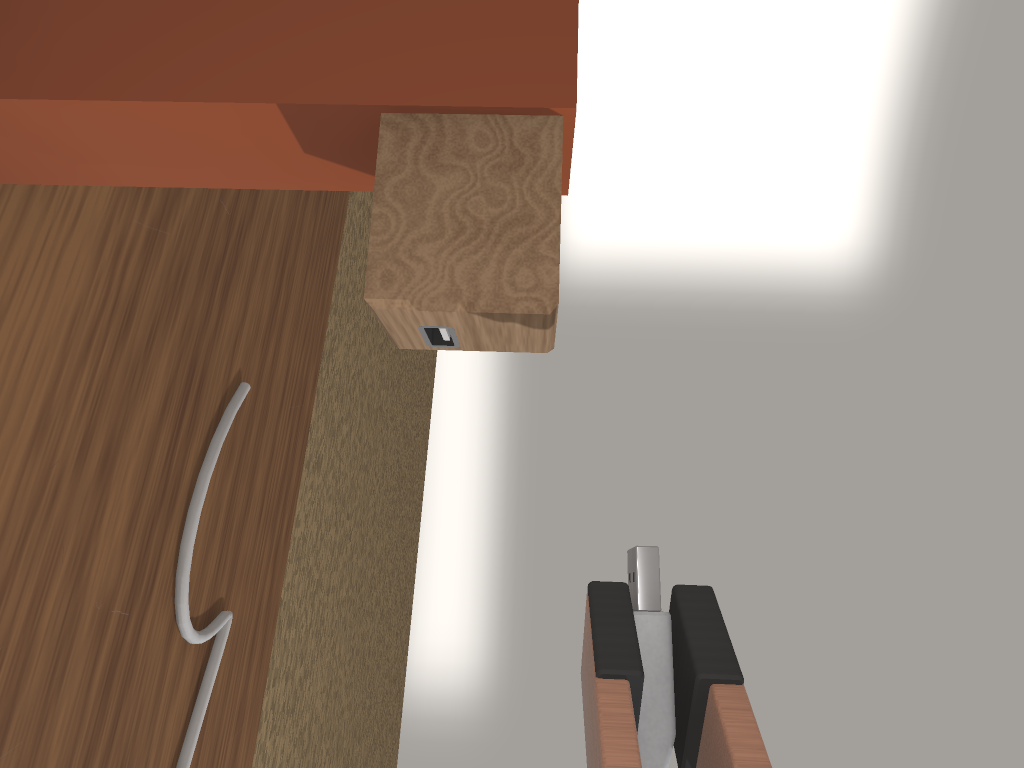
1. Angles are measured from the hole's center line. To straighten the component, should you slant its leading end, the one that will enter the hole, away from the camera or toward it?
toward

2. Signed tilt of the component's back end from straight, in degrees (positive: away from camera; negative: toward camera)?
-4°

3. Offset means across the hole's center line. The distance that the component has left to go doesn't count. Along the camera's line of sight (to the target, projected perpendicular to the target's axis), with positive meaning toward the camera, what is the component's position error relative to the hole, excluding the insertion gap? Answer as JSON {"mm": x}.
{"mm": -3.0}

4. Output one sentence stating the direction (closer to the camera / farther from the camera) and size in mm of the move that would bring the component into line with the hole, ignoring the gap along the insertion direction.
Move it 3.0 mm closer to the camera.

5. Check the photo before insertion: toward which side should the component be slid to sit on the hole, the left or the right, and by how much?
The left, 42.9 mm
